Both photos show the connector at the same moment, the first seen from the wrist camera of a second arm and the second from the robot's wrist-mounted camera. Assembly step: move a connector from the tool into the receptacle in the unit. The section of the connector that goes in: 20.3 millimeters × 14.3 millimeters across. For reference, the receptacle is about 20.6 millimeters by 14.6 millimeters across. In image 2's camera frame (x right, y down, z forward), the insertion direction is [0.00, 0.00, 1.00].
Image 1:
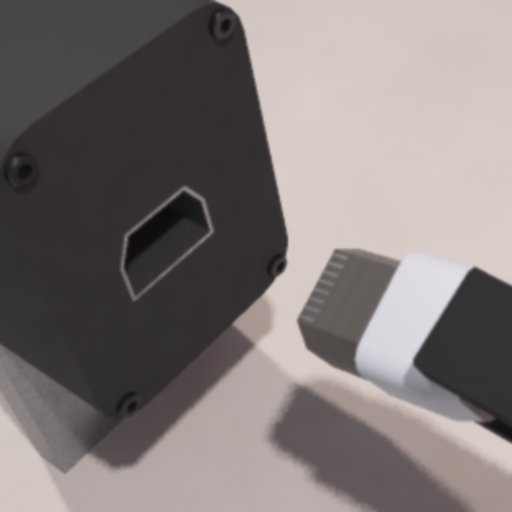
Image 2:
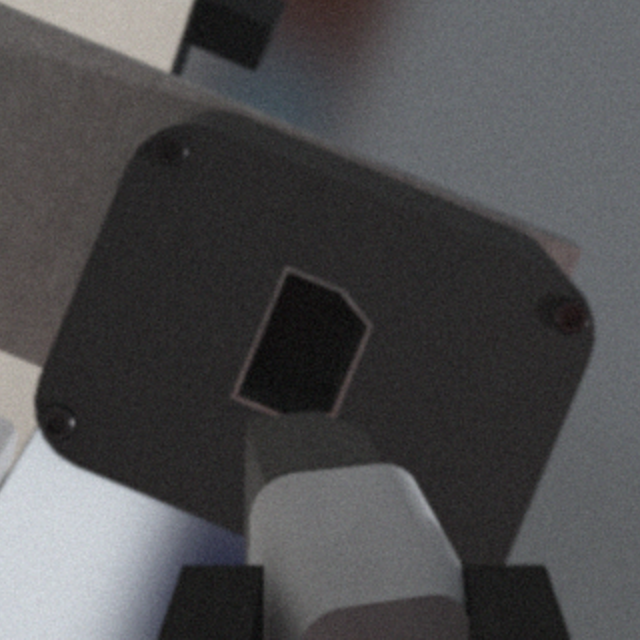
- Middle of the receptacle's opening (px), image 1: (165, 238)
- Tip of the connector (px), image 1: (336, 301)
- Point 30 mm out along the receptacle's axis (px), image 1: (283, 306)
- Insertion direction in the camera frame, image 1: [-0.83, -0.42, 0.37]
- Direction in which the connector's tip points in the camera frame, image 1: [-0.81, -0.23, 0.55]
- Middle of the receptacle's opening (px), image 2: (306, 351)
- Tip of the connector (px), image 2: (305, 494)
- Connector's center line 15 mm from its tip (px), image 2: (332, 568)
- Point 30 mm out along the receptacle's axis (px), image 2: (293, 419)
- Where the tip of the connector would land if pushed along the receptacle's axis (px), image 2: (319, 386)
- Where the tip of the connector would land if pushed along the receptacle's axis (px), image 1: (176, 211)
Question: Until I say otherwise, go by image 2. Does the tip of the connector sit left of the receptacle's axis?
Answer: No
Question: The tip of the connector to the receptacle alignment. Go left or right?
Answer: Left
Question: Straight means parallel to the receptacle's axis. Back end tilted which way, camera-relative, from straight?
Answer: Away from the camera.
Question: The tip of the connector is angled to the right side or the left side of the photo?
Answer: It is angled to the left side.
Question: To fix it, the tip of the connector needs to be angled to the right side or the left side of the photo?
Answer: It needs to be angled to the right side.
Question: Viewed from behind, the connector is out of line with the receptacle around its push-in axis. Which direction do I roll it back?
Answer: Clockwise
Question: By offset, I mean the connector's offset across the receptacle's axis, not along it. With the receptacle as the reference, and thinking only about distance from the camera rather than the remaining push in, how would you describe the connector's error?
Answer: Further from the camera than the target
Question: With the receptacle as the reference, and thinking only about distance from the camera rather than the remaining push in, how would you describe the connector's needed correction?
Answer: Closer to the camera
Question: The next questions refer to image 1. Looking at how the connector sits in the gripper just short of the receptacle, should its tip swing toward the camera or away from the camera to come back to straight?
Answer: Its tip should swing 13.3° toward the camera.
